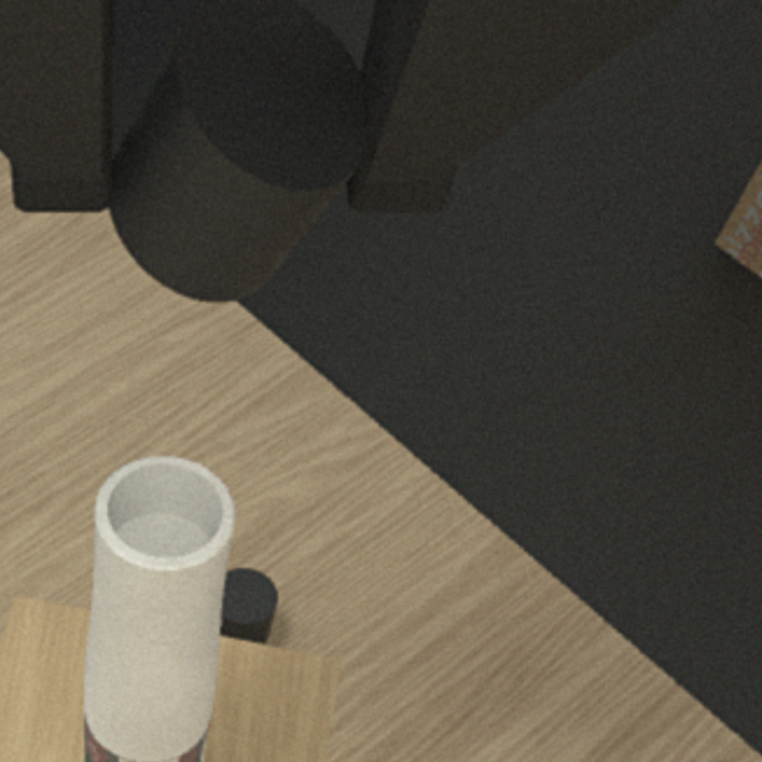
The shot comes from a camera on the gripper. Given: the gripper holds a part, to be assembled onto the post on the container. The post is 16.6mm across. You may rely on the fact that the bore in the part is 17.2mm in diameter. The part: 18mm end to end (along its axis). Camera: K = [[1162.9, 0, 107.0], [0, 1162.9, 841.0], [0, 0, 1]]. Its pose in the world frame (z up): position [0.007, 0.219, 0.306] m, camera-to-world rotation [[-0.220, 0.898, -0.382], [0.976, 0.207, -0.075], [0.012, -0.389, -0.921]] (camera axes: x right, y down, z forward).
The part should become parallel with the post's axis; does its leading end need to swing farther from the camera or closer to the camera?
Closer

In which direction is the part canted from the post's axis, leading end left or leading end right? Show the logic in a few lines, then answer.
Leading end at (194, 215)
10 mm back along its center line: (238, 147)
If it were straight, that would be at (203, 122)
The difference has a component of 37.3 px right
At about 10.46 px/mm, that's 37.3 / 10.46 = 3.6 mm
Its upper end leans asin(3.6 / 10) = 21° that way, so its leading end points left
So: Left

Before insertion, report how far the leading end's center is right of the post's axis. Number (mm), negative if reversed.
0.4

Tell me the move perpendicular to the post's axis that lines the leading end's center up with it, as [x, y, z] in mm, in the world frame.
[17.7, 1.9, 0.0]

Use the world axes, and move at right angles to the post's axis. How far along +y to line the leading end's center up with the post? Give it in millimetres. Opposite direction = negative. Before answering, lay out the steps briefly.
Move right ≈ -0.4 mm, along [-0.13, 0.99, 0.00]
Move farther from the camera ≈ -17.8 mm, along [-0.99, -0.13, 0.00]
y: -0.4 × 0.99 + -17.8 × -0.13 = 1.9 mm
So: 1.9

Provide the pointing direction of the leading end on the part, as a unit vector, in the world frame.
[-0.14, -0.38, -0.91]

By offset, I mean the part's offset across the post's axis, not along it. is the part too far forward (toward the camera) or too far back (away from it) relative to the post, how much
too far back, 17.8 mm

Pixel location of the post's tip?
(165, 510)

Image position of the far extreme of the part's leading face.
(208, 136)

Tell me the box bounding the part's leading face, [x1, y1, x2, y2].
[105, 127, 279, 304]

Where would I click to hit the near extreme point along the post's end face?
(159, 568)

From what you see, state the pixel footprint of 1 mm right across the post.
8.5

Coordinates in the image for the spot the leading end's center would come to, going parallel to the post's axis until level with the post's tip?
(178, 393)
